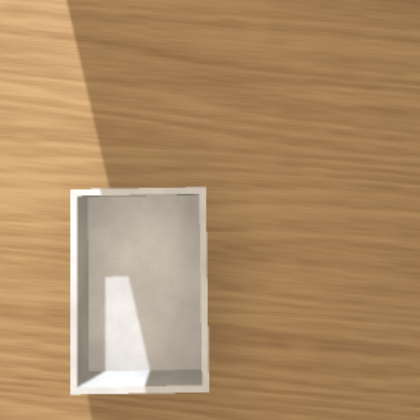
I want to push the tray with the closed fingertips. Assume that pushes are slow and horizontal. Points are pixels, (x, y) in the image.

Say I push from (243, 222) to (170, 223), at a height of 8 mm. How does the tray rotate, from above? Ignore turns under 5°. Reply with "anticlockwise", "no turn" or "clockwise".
anticlockwise
